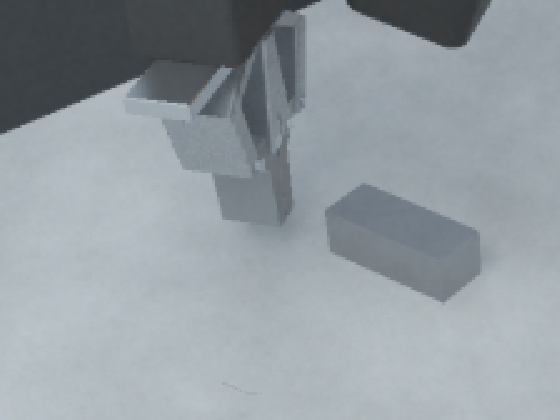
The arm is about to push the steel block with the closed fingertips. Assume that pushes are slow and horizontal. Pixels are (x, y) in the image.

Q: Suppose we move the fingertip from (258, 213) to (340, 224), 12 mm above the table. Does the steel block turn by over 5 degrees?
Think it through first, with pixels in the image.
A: In the image, it goes mostly right.
The center of mass is at (403, 241). Projected to the push's height, it's at (402, 233).
The push's line passes through the center of mass.
Pushing right, through the center of mass, slides it with almost no turn.
Answer: No.
